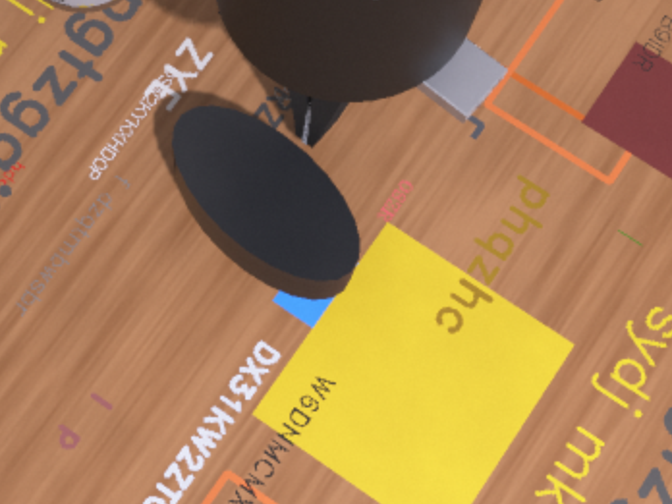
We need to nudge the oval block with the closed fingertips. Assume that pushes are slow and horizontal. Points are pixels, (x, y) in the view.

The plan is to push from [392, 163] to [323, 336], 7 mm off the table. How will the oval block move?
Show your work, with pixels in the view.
In the view, it goes mostly down.
The center of mass is at [263, 203]. Projected to the push's height, it's at [263, 209].
The push's line passes right of the center of mass.
Pushing down, right of the center of mass, turns it clockwise.
Answer: It slides, and turns clockwise by about 25° (seen from above).
